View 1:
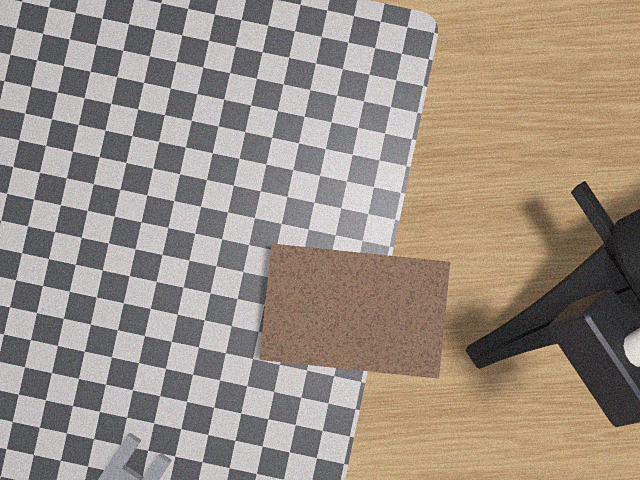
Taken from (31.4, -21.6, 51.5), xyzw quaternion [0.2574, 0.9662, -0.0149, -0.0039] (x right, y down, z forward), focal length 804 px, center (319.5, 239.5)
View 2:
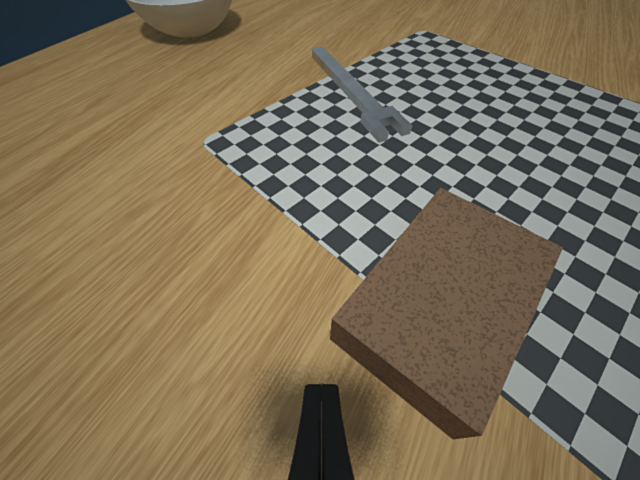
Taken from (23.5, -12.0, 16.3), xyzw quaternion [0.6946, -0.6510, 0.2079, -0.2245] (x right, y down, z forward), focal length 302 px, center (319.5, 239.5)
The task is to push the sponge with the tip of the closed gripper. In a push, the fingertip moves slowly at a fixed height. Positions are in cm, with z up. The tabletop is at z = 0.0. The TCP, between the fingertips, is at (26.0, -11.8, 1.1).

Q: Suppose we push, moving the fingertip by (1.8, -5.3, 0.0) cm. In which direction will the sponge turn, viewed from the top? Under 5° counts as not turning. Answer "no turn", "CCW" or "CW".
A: CCW

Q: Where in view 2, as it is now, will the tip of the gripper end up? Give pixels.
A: (433, 354)

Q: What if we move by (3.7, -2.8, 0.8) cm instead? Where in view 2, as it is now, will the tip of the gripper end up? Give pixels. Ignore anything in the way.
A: (382, 308)

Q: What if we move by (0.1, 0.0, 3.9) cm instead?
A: (321, 363)

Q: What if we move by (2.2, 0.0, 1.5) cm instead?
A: (324, 329)

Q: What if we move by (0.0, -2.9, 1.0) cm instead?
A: (388, 388)

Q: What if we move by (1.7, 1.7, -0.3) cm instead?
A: (289, 348)
